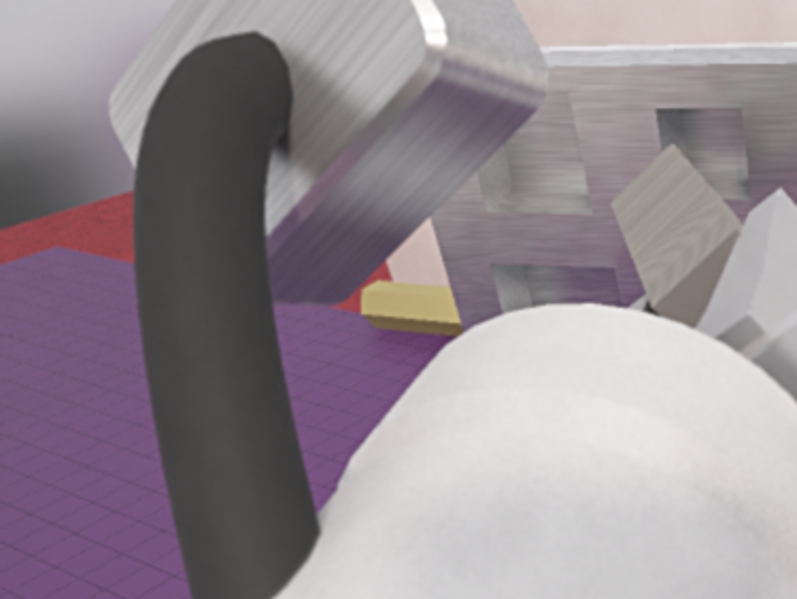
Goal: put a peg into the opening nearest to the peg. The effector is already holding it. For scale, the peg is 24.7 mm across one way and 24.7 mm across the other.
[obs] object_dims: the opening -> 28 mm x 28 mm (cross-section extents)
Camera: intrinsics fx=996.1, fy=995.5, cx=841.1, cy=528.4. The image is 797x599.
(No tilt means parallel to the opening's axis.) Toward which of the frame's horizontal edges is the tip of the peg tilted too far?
Toward the bottom edge
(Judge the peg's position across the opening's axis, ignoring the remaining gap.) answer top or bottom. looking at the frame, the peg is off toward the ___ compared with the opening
bottom
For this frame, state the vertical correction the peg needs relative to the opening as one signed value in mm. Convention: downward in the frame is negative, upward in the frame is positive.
+6 mm
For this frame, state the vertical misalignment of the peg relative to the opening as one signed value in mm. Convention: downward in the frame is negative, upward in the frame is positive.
-6 mm
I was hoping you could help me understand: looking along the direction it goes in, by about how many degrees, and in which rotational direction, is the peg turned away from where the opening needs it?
35.3° counterclockwise
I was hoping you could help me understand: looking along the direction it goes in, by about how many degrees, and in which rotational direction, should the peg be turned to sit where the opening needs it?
35.3° clockwise
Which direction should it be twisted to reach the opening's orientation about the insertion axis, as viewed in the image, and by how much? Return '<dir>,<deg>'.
clockwise,35.3
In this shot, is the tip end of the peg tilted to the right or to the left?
It's tilted to the left.
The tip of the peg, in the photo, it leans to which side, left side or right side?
left
